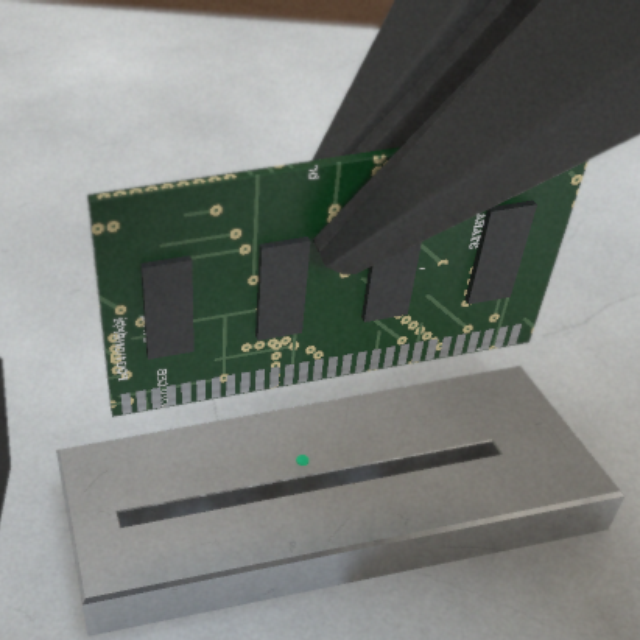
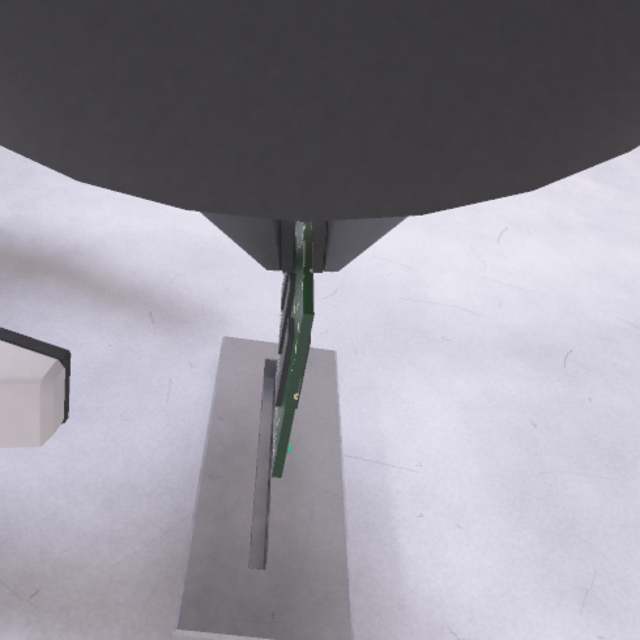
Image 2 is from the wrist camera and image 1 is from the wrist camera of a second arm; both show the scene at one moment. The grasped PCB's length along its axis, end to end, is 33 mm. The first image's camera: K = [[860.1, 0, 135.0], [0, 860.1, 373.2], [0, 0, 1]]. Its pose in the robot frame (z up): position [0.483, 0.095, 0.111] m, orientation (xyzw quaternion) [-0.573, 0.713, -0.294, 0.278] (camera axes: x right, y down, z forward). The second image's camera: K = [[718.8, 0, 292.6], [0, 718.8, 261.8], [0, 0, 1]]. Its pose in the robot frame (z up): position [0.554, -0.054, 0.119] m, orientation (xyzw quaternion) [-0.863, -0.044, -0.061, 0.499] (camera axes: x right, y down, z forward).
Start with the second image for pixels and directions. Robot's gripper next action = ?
It's lined up and straight, so slide it straight in.
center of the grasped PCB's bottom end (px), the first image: (324, 376)
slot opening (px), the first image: (312, 482)
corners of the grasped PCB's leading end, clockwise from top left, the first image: (117, 408), (516, 337), (522, 344), (119, 416)
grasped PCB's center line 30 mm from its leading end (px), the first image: (347, 179)
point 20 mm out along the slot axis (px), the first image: (323, 386)
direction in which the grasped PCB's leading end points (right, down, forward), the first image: [0.06, 0.74, 0.67]
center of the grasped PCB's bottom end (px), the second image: (281, 365)
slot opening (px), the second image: (265, 445)
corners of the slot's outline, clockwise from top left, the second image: (265, 358), (277, 359), (265, 569), (249, 567)
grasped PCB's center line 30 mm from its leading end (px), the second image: (305, 232)
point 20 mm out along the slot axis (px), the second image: (278, 372)
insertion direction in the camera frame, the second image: [-0.15, 0.86, 0.49]
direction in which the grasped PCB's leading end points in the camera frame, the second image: [-0.15, 0.86, 0.50]
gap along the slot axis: 21.8 mm
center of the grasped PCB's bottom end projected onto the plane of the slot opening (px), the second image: (267, 445)
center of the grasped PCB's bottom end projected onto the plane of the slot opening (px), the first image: (311, 480)
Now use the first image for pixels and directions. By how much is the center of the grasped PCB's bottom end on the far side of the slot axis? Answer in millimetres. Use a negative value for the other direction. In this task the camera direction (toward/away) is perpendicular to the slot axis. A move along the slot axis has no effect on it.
0.3
